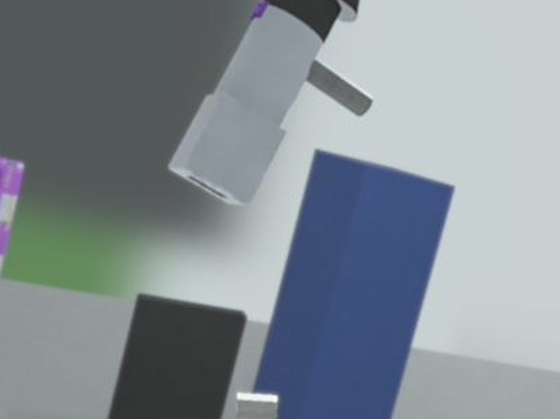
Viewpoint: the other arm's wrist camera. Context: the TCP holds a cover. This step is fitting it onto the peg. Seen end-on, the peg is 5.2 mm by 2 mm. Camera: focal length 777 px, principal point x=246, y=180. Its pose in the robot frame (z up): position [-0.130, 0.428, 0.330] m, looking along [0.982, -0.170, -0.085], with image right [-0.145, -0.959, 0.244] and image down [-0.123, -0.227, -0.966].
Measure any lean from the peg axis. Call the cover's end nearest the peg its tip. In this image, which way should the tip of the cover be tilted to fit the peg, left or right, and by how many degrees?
Right, 23 degrees

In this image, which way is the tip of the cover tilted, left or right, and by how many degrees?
Left, 23 degrees

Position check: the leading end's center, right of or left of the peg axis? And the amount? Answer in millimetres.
left, 8 mm

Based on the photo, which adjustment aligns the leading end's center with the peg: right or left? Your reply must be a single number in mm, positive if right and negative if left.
8

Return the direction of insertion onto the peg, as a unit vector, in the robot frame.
[0.00, -0.17, -0.98]

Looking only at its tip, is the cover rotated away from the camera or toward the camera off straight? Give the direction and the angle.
Toward the camera, 17°

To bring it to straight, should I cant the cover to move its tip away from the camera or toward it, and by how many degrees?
Tip away from the camera, 17°

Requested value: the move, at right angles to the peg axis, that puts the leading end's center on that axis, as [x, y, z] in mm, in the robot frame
[-2.9, -7.9, 1.4]

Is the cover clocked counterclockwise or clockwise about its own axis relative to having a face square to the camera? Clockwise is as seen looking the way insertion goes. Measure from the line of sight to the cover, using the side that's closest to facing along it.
counterclockwise

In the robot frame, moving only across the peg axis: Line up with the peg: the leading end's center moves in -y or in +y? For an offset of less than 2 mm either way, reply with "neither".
-y

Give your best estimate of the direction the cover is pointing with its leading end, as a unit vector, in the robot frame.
[-0.21, 0.27, -0.94]

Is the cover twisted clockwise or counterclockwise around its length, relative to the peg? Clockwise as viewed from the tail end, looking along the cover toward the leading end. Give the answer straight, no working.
counterclockwise

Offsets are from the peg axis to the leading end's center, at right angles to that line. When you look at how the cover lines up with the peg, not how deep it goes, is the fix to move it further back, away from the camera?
No

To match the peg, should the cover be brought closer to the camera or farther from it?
Closer

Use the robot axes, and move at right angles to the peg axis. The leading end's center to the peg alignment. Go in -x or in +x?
-x
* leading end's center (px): x=207, y=187
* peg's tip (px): x=257, y=397
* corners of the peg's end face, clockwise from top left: x=237, y=392, x=276, y=395, x=277, y=401, x=237, y=399
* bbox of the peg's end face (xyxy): [237, 392, 277, 401]
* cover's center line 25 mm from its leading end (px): x=293, y=23
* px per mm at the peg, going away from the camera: 3.0
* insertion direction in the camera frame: [-0.07, 0.99, 0.11]
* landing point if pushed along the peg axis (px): x=193, y=387
